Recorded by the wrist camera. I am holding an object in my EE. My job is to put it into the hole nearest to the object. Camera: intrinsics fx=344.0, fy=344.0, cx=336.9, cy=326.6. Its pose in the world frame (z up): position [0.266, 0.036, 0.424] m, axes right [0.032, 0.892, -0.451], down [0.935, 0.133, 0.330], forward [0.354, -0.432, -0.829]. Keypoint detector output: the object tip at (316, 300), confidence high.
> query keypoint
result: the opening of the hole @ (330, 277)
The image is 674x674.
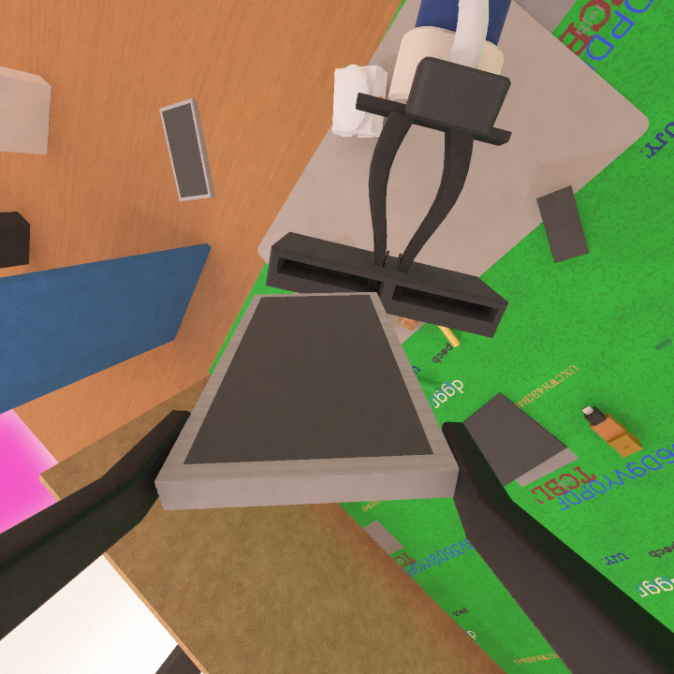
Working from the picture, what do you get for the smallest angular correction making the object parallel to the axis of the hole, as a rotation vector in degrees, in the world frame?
[6, -1, 0]

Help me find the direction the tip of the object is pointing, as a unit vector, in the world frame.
[-0.06, -0.49, -0.87]

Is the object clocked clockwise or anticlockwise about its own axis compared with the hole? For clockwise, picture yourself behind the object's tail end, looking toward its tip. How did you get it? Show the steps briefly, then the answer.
Across its tip, its midline runs from (255, 302) to (376, 299)
Matched to the hole, that would run from (255, 288) to (374, 312)
So it's rolled about 13° anticlockwise
So: Anticlockwise

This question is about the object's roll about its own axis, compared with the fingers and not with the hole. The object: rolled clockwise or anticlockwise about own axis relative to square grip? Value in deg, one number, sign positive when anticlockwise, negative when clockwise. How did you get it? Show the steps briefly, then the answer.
Across its tip, its midline runs from (255, 302) to (376, 299)
Square in the fingers, that would run from (255, 301) to (376, 300)
So it's rolled about 1° anticlockwise
So: 1

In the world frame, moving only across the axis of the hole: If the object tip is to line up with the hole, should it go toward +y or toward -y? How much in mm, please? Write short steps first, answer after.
Move to the right ≈ 4.3 mm, along [0.32, 0.86, -0.39]
Move further from the camera ≈ -6.9 mm, along [0.95, -0.31, 0.09]
y: 4.3 × 0.86 + -6.9 × -0.31 = 5.8 mm
So: 5.8 mm +y

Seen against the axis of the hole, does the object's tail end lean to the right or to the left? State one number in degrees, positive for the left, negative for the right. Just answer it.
-6

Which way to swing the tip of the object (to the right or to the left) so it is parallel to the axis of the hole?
Right

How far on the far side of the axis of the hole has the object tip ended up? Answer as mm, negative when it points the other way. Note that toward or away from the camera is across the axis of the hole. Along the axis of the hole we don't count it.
6.9

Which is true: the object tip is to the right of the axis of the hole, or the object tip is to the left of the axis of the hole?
Left

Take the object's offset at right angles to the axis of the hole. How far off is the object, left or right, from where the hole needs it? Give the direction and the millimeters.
4.3 mm left

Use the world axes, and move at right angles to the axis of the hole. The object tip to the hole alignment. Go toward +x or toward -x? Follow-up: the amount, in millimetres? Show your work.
Move to the right ≈ 4.3 mm, along [0.32, 0.86, -0.39]
Move further from the camera ≈ -6.9 mm, along [0.95, -0.31, 0.09]
x: 4.3 × 0.32 + -6.9 × 0.95 = -5.2 mm
So: 5.2 mm -x

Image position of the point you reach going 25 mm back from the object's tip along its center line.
(315, 317)

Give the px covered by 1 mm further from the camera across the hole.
1.5

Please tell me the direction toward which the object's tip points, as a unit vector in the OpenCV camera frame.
[-0.05, -0.41, 0.91]

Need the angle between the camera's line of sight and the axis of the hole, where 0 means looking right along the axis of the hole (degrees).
16

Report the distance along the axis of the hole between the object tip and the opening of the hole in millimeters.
31.9 mm

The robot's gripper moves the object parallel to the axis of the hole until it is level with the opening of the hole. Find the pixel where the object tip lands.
(321, 285)
